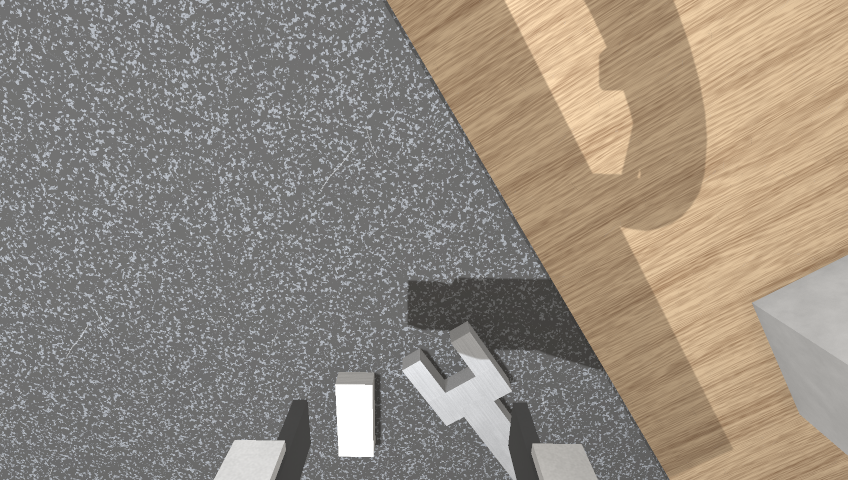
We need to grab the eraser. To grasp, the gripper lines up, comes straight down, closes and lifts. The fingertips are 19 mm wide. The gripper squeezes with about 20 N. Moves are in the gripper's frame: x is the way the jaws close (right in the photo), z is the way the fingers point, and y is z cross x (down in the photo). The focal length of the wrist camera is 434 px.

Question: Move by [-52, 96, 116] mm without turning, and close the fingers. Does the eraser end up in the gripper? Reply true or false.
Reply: true

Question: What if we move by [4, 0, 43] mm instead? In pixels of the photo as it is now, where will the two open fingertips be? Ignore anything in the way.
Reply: [340, 351] and [499, 354]

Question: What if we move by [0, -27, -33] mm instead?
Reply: [273, 427] and [543, 431]
